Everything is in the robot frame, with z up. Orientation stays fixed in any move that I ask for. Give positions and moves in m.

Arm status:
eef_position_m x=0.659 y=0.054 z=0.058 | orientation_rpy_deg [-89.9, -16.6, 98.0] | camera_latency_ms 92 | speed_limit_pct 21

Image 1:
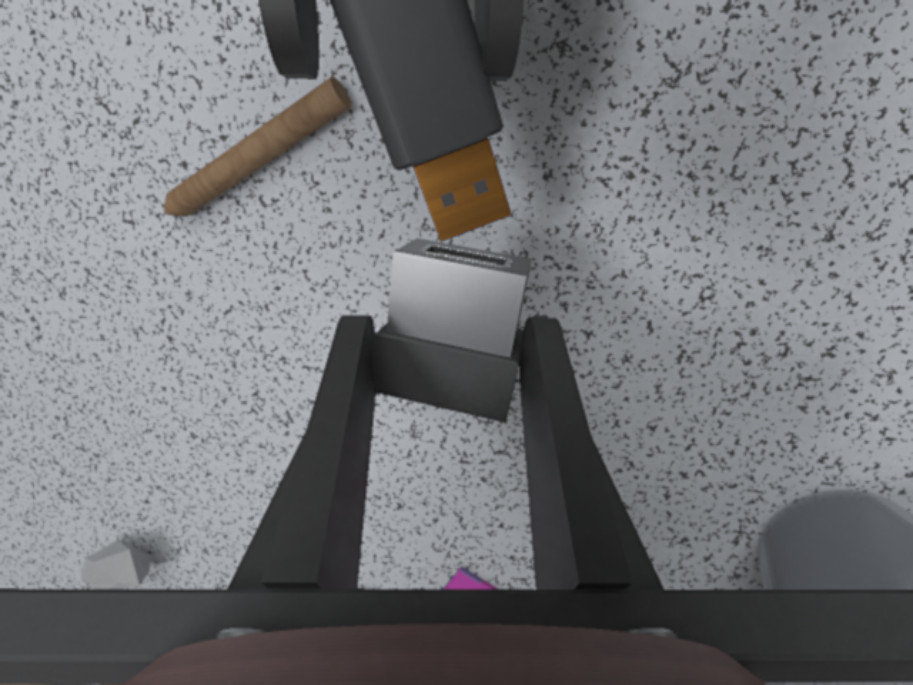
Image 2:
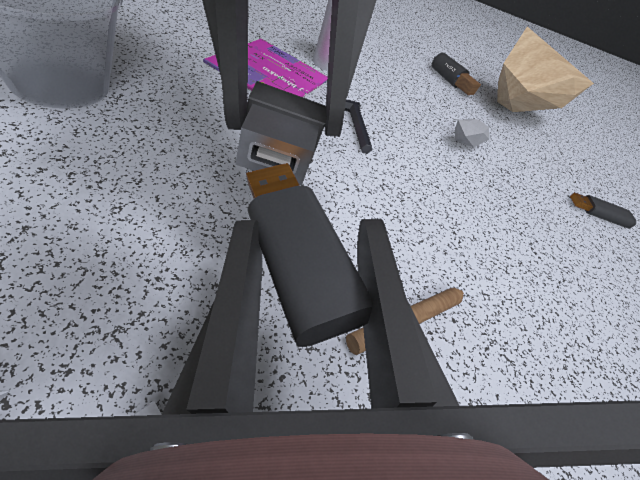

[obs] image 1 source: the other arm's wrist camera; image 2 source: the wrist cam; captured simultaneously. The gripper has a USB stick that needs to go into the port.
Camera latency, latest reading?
92 ms
